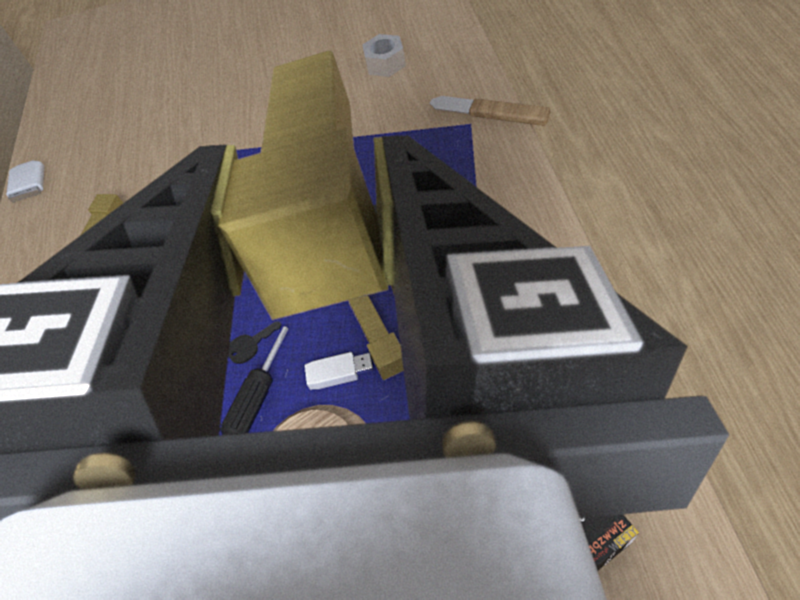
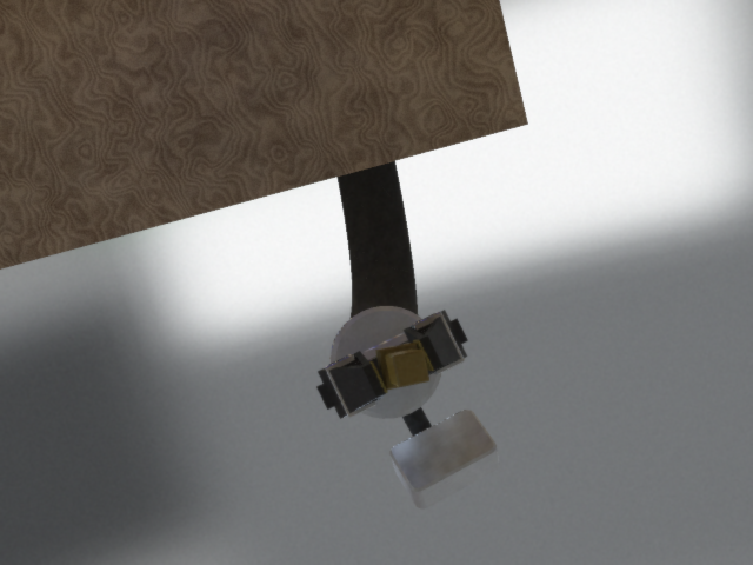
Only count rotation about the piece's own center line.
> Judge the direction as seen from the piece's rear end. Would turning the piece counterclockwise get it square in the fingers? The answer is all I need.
No
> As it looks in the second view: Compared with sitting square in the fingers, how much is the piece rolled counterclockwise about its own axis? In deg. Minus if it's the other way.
-14
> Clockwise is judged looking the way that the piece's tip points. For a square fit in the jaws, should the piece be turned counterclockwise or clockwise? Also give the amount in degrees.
Clockwise, 14°
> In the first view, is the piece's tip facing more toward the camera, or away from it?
Away
